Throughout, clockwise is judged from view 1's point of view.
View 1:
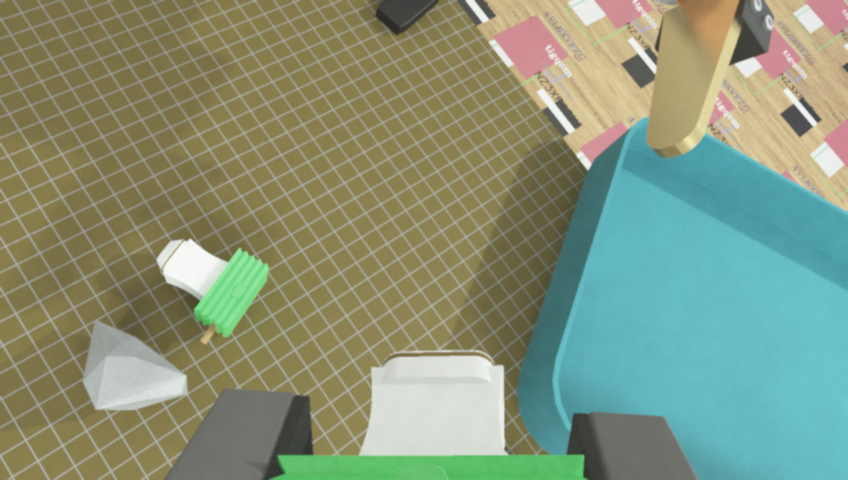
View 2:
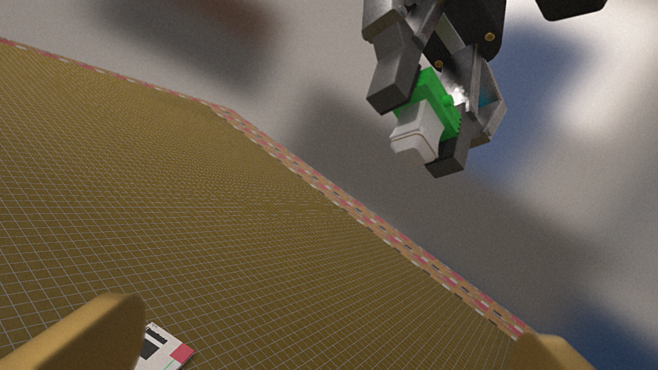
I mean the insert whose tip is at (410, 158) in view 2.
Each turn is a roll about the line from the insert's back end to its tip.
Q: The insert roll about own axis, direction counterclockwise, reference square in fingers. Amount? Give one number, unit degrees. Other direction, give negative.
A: 5
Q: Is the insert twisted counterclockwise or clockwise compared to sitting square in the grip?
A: counterclockwise
